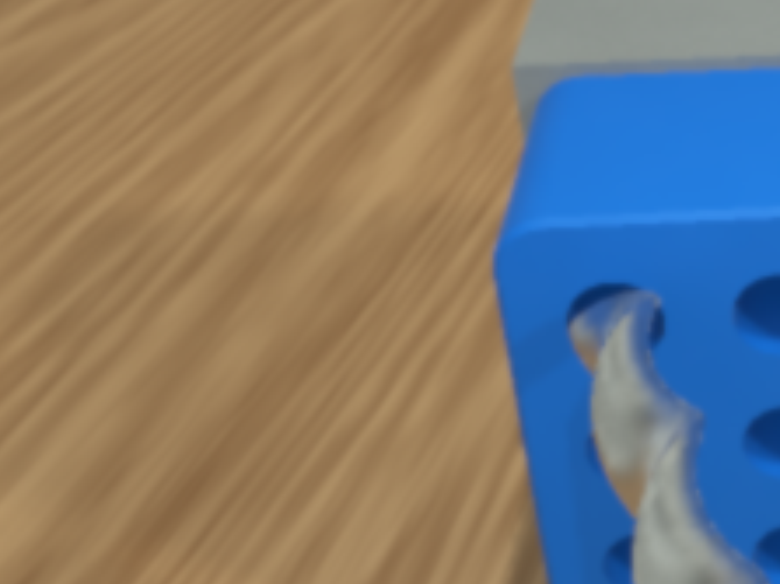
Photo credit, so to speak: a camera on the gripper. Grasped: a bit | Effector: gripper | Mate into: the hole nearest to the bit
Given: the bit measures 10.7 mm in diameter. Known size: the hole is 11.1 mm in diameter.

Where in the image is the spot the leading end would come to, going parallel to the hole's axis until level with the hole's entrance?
(616, 302)
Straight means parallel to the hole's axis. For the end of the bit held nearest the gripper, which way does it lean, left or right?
right
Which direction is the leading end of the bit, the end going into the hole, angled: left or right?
left
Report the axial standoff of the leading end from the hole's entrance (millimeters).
3 mm
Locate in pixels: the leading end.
(613, 316)
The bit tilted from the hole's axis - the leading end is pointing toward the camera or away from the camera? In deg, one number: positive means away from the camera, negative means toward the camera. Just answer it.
+10.6
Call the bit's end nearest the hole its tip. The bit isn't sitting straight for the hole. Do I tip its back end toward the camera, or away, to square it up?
Away
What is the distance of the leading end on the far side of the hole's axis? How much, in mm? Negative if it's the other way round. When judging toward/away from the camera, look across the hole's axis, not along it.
-3
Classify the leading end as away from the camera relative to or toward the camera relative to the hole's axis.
Toward
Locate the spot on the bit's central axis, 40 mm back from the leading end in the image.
(677, 514)
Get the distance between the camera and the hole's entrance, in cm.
17.7 cm
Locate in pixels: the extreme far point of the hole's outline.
(609, 362)
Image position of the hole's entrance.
(615, 323)
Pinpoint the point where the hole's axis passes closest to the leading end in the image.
(613, 337)
